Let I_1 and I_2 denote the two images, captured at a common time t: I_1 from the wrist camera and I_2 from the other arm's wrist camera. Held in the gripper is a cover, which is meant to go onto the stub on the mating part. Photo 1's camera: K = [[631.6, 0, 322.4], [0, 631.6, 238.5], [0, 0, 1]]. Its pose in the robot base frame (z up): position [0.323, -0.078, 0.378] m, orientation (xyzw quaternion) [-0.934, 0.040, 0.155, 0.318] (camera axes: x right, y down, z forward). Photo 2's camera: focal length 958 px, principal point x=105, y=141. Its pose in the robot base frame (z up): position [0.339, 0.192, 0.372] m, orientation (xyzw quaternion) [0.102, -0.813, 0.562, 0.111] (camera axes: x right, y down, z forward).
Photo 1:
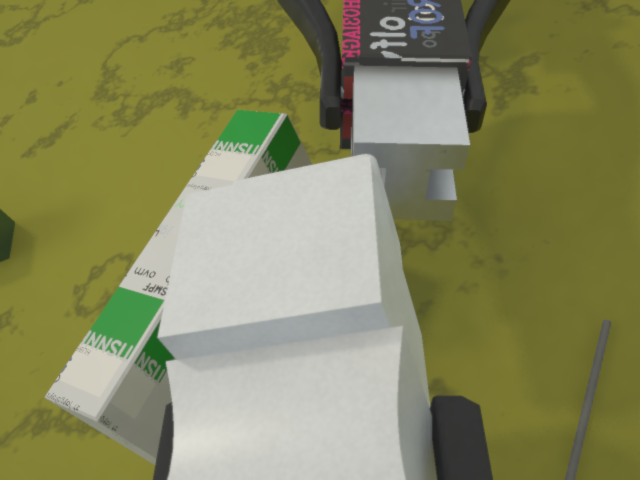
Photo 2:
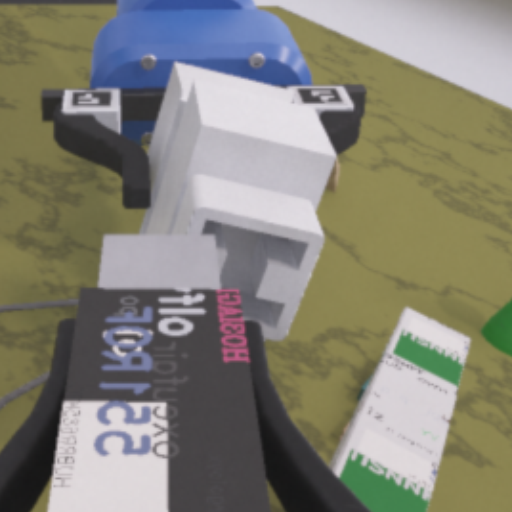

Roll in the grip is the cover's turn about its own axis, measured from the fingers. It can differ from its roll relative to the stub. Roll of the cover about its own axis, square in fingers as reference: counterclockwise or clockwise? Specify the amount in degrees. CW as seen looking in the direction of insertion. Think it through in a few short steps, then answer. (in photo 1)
Across its leading end, its midline runs from x=253, y=229 to x=389, y=204
Square in the fingers, that would run from x=249, y=217 to x=390, y=217
So it's rolled about 15° counterclockwise
Answer: Counterclockwise, 15°
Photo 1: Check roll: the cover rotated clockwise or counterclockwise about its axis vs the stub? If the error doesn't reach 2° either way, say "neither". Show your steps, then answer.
Across its leading end, its midline runs from x=253, y=229 to x=389, y=204
Matched to the stub, that would run from x=249, y=217 to x=390, y=217
So it's rolled about 15° counterclockwise
Answer: Counterclockwise
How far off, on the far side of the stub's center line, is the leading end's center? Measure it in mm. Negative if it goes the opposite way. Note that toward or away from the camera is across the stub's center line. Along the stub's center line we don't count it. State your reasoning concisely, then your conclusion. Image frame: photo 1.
Photo 1: leading end at x=319, y=217, stub at x=406, y=184
Photo 2: leading end at x=241, y=275, stub at x=159, y=283
Let g be the gap along the axis, d the offset away from photo 1's camera, and s the offset to the right in photo 1
s ≈ -18.0 mm
In photo 1 it looks 5.4 mm out along the axis: 0.72 g + 0.69 d + 0.06 s = 5.4
In photo 2 it looks 1.7 mm out along the axis: 0.51 g - 0.86 d + 0.05 s = 1.7
Solving: g = 7.6 mm, d = 1.5 mm
Answer: 1.5
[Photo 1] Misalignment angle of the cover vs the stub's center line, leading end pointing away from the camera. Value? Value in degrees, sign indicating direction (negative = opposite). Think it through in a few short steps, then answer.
If it were straight, the cover would be seen about 49° from end-on
It's seen about 47° from end-on
Its tail end leans 49 - 47 = 2° towards the camera, so its leading end points away from the camera
Answer: 2
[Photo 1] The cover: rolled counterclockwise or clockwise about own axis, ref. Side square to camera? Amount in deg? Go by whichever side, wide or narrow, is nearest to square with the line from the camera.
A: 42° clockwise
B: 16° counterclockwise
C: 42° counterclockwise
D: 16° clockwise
B
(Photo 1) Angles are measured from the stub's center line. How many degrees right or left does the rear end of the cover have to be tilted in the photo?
2° left.
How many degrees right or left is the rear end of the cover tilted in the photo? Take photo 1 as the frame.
2° right.
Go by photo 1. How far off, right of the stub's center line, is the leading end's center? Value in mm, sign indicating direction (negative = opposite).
-18.0
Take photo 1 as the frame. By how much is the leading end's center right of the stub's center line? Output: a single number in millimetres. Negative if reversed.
-18.0
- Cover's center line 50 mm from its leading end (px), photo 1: x=318, y=452
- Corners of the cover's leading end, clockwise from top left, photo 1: x=228, y=181, x=374, y=150, x=401, y=249, x=275, y=271
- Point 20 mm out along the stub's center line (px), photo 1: x=411, y=259
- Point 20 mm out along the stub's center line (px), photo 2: x=159, y=238
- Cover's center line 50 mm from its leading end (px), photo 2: x=220, y=173
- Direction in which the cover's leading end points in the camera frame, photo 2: [-0.02, 0.41, -0.91]
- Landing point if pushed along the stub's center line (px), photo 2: x=244, y=294
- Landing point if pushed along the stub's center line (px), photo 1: x=321, y=190
